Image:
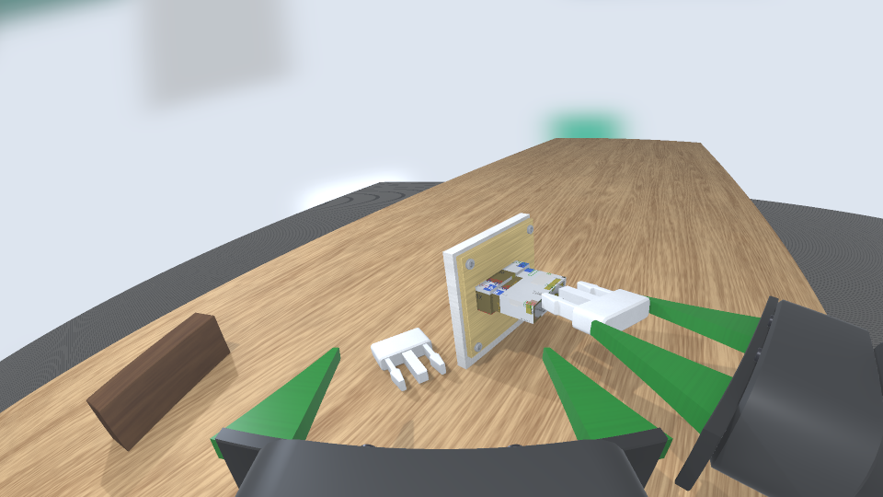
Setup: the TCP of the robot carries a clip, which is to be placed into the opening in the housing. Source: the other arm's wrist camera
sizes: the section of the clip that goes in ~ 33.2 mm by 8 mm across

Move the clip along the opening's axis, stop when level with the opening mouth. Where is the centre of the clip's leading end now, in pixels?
(553, 291)
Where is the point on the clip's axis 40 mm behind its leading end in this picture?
(620, 315)
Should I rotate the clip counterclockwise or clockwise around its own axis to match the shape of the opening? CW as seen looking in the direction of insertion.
counterclockwise
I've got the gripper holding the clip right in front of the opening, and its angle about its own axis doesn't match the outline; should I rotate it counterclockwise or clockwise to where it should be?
Rotate it 7° counterclockwise.
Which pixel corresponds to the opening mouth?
(550, 299)
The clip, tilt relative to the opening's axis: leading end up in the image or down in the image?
up
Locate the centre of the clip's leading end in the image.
(562, 293)
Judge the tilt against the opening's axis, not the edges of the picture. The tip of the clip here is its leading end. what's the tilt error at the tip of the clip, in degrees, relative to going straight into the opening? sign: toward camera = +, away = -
-19°
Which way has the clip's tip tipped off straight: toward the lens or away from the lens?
Away from the lens, by 19°.
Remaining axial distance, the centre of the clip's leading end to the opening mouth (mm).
5.8 mm
